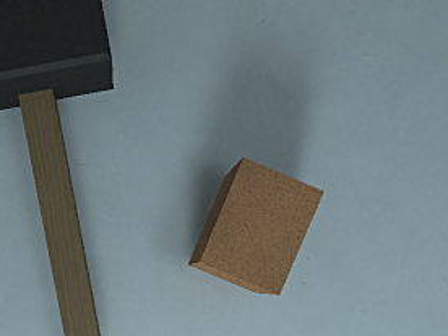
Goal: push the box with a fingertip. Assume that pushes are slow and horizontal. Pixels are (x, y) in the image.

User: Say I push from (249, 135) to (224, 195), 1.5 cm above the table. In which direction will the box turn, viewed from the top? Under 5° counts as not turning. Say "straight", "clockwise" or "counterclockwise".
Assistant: counterclockwise
